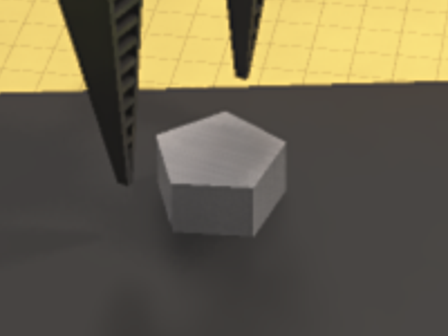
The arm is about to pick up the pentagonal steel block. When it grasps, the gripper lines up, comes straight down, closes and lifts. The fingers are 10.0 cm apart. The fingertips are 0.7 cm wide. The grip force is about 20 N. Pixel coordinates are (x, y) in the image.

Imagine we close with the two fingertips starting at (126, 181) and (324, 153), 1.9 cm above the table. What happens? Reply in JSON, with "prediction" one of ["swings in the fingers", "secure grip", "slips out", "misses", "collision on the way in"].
{"prediction": "secure grip"}
